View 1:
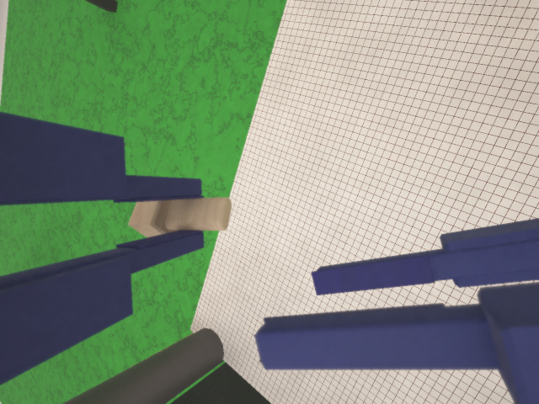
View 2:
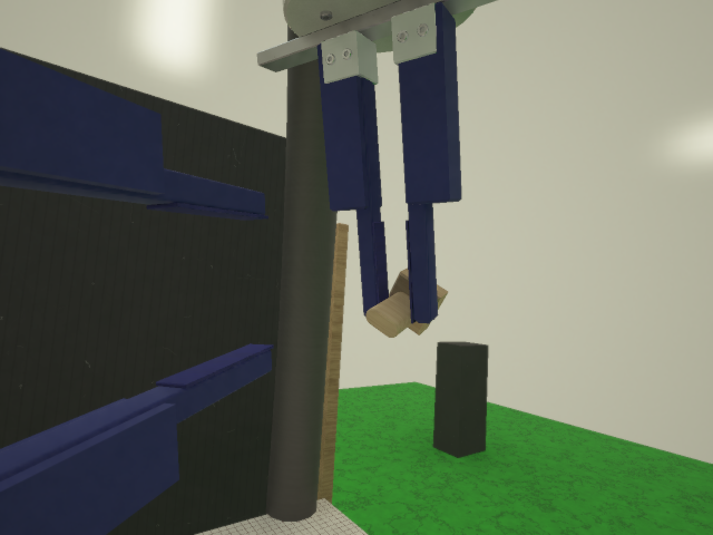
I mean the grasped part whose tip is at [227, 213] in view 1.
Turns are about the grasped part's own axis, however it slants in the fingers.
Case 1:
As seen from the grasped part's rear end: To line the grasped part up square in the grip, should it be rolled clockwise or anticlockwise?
clockwise
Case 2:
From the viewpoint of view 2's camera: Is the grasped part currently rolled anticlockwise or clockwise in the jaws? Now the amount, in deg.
32 deg clockwise
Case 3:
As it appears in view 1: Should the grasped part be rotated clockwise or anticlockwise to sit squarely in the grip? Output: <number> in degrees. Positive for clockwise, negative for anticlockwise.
-32
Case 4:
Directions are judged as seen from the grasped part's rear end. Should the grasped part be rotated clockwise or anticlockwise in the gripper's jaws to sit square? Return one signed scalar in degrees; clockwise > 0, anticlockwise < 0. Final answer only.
+32
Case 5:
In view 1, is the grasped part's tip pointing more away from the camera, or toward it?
toward
